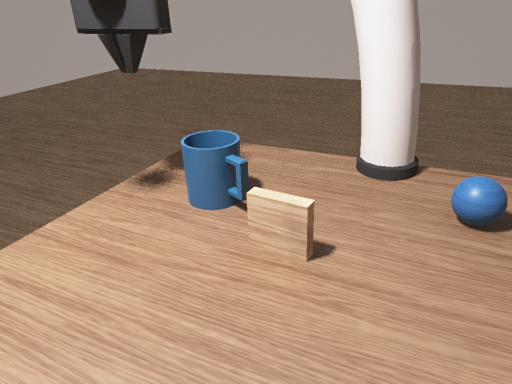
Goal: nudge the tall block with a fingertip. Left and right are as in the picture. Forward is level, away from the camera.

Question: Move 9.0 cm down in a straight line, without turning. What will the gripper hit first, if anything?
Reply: Nothing
